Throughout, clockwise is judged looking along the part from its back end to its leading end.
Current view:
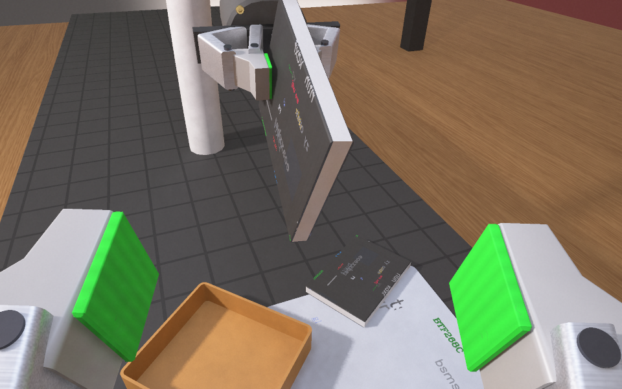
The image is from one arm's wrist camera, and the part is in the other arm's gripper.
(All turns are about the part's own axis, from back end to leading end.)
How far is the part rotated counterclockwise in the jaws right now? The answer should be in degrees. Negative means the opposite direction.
8.9
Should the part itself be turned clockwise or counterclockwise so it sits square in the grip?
Clockwise
